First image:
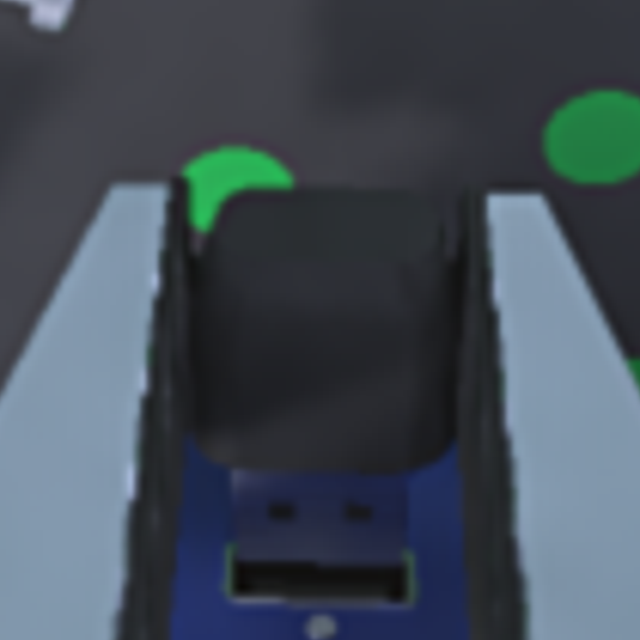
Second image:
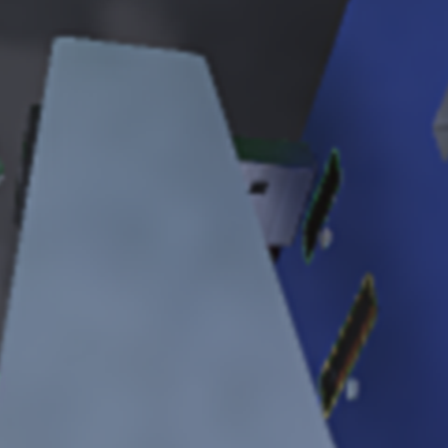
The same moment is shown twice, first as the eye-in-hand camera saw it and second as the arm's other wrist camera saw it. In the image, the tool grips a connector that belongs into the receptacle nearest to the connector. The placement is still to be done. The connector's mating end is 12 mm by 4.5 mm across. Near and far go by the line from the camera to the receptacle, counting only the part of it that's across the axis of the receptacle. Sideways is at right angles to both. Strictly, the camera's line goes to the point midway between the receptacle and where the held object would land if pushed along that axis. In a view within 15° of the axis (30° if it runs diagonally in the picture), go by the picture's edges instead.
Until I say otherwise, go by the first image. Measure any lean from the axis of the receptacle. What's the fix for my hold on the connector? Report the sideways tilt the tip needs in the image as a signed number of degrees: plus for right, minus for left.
-3°
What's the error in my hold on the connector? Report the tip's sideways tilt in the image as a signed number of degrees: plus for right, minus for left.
3°
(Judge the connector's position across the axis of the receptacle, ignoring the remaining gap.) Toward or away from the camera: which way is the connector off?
Away from the camera
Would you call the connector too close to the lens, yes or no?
No
